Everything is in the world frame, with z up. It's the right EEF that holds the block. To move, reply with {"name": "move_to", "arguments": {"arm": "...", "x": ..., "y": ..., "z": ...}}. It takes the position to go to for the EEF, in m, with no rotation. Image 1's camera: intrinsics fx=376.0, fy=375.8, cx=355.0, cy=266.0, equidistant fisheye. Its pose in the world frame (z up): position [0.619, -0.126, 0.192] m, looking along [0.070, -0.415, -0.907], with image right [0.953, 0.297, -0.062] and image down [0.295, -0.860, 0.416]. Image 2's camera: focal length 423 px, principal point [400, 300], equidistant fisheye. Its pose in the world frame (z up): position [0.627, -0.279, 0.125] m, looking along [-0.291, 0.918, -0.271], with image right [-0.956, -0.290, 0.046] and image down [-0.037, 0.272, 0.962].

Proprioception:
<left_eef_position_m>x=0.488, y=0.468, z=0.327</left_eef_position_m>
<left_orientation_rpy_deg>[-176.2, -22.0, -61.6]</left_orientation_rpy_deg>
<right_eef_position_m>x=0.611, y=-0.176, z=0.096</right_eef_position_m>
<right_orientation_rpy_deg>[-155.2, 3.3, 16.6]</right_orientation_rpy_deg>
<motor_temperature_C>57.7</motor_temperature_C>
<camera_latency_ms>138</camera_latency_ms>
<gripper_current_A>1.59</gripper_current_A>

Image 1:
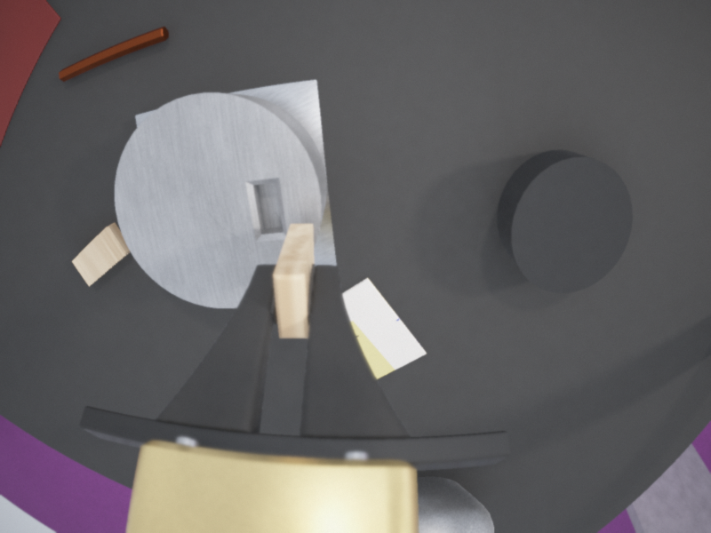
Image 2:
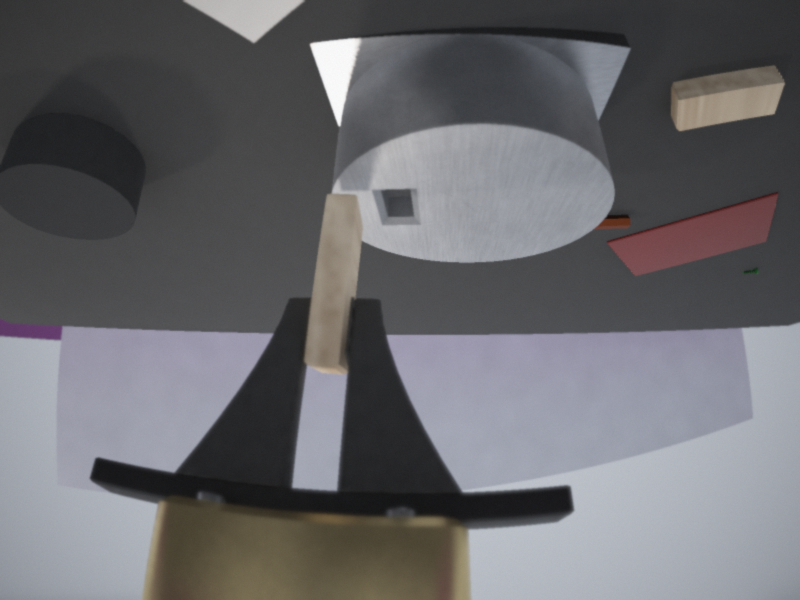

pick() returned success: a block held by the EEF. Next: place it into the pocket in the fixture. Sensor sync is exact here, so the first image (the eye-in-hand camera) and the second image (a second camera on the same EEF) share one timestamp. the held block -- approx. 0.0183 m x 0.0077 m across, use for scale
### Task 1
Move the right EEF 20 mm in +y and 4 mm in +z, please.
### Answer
{"name": "move_to", "arguments": {"arm": "right", "x": 0.611, "y": -0.156, "z": 0.100}}
